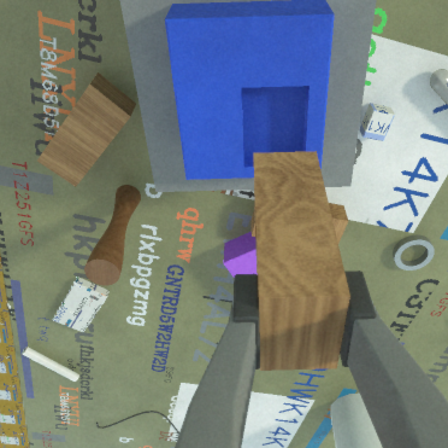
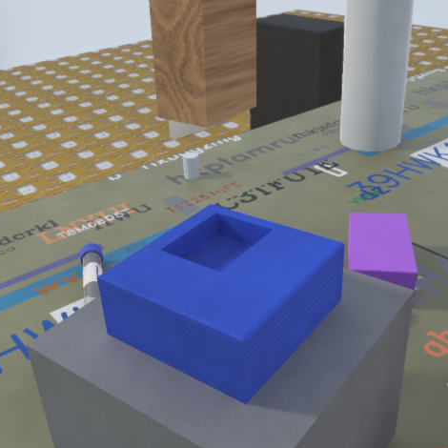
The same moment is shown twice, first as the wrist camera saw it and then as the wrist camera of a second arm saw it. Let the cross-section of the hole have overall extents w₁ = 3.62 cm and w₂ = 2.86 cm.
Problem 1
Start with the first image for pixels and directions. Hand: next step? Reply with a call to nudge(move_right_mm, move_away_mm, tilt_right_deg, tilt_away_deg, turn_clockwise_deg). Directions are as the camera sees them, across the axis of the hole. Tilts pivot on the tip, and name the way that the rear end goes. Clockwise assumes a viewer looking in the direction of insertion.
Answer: nudge(-0.5, 0.2, 0, -2, 0)
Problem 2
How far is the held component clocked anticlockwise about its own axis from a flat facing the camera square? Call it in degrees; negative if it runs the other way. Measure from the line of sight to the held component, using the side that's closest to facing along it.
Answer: -7
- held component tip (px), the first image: [283, 188]
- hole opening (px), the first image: [274, 128]
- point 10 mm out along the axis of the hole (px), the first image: [276, 138]
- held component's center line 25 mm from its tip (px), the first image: [288, 231]
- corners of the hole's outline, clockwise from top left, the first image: [241, 87], [309, 85], [304, 165], [244, 167]
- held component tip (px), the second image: [208, 111]
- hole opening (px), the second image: [217, 239]
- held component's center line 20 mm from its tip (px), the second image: [206, 53]
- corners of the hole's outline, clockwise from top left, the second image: [160, 250], [216, 212], [273, 229], [219, 271]
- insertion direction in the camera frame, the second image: [0.06, 0.87, 0.49]
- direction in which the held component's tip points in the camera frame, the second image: [0.03, 0.89, 0.46]
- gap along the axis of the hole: 52.0 mm
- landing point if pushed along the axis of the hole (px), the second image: [216, 239]
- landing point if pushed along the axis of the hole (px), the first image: [276, 128]
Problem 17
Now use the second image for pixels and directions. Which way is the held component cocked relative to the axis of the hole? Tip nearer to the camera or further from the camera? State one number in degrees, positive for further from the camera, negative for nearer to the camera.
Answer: -2
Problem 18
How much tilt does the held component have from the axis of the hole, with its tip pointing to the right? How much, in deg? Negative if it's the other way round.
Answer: -1
